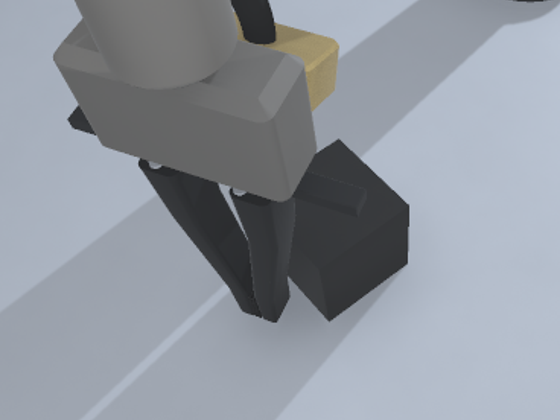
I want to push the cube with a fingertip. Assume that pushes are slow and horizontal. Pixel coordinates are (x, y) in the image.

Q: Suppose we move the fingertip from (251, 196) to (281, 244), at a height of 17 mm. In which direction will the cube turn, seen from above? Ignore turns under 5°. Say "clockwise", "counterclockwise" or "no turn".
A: counterclockwise
